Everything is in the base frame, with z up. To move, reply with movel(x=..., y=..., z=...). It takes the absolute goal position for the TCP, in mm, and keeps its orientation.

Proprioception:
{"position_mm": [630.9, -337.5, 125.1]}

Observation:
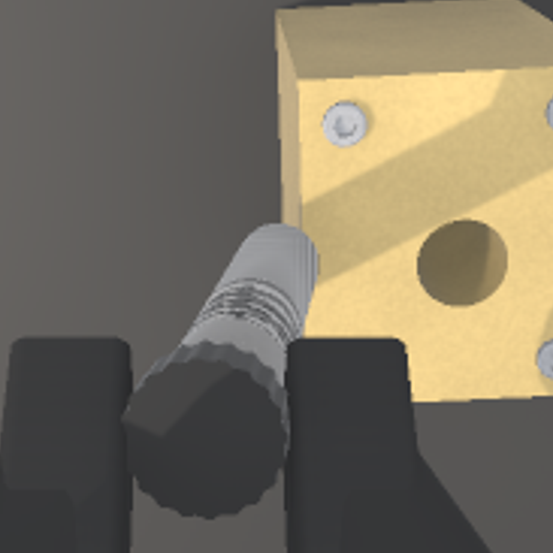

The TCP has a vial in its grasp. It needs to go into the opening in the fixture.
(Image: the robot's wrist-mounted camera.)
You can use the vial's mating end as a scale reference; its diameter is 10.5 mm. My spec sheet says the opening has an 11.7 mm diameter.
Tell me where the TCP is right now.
[630.9, -337.5, 125.1]
